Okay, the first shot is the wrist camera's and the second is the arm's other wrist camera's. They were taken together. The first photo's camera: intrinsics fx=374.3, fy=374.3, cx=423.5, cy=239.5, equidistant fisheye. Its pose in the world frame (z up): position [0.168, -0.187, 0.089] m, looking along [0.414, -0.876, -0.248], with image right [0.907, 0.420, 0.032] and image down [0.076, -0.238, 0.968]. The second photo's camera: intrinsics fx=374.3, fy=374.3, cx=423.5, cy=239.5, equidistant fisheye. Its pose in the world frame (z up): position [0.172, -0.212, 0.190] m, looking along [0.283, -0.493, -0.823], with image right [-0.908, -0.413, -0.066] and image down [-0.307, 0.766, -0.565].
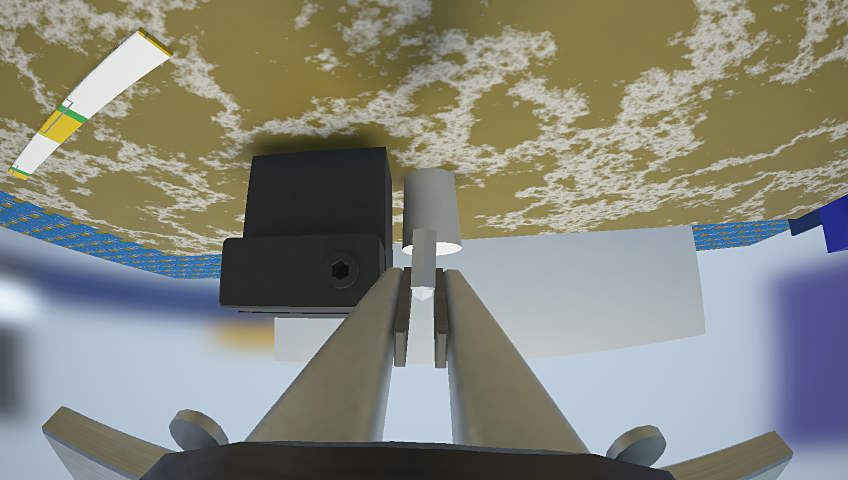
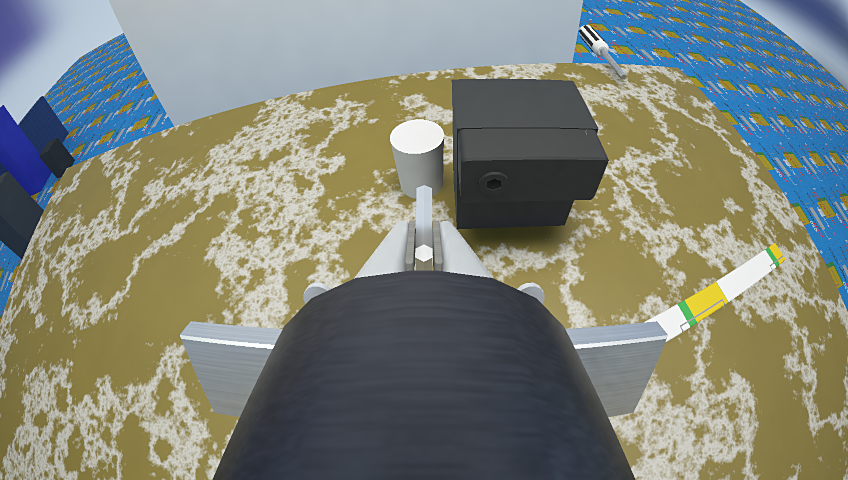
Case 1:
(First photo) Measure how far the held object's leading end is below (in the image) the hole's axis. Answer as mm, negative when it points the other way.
9

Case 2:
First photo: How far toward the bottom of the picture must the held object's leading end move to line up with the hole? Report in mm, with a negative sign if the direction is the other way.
-9

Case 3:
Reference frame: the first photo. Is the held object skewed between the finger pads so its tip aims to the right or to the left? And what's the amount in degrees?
0°

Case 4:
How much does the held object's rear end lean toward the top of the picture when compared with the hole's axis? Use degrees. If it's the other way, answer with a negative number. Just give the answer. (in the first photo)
1

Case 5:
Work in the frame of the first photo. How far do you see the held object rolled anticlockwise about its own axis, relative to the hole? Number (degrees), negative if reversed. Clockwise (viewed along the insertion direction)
-4

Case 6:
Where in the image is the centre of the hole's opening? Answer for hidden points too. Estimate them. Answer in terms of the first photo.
(340, 269)

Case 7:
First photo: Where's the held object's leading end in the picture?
(422, 290)

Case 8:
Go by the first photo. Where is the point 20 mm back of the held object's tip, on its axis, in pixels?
(422, 282)

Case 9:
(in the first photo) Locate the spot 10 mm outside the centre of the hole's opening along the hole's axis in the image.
(334, 265)

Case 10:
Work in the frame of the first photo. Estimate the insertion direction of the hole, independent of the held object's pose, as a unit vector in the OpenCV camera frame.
[-0.01, 0.25, 0.97]

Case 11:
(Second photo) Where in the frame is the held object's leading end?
(424, 190)

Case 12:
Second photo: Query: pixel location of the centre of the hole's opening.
(494, 184)

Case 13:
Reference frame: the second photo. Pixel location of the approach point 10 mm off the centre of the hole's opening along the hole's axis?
(496, 201)

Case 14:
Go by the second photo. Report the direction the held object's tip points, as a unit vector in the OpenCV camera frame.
[0.00, -0.83, 0.56]

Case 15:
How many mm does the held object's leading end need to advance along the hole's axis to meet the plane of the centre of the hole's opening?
11 mm

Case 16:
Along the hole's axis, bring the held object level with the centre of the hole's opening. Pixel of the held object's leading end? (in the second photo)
(424, 171)

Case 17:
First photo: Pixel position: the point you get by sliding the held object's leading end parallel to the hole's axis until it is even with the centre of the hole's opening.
(422, 294)

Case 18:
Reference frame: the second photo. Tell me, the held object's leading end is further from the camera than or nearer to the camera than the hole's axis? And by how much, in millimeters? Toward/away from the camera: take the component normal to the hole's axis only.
12 mm nearer

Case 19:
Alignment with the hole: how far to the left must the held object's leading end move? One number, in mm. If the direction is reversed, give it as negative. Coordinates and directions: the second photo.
-31

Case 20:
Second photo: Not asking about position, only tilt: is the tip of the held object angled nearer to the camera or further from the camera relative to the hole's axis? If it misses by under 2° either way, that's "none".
none
